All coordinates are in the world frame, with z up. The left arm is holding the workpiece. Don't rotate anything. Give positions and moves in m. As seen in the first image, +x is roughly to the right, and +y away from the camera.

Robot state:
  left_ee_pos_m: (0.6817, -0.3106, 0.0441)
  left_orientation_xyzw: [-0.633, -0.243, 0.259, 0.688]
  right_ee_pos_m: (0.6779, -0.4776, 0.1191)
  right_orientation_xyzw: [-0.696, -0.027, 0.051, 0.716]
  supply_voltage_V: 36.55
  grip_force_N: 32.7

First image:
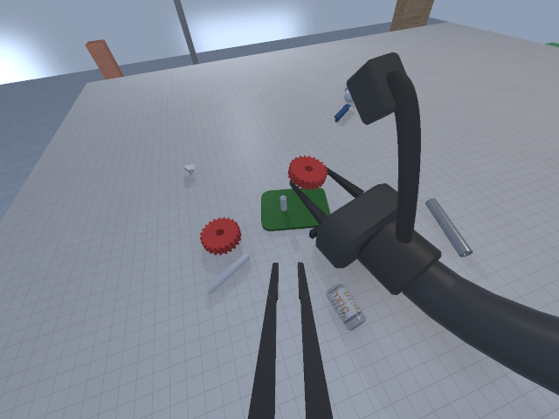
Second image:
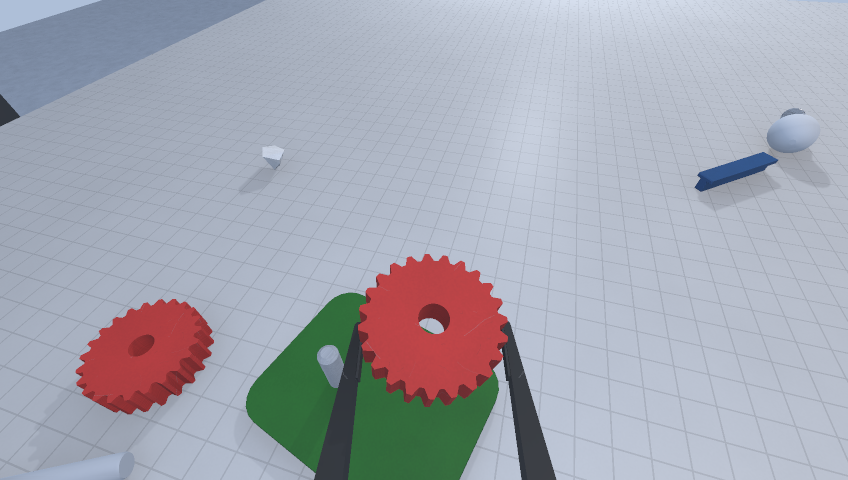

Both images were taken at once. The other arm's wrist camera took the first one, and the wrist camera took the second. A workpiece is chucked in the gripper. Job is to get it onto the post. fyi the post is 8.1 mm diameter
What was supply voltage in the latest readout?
36.55 V
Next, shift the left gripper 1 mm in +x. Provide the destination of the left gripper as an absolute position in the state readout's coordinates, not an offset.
(0.6827, -0.3106, 0.0441)
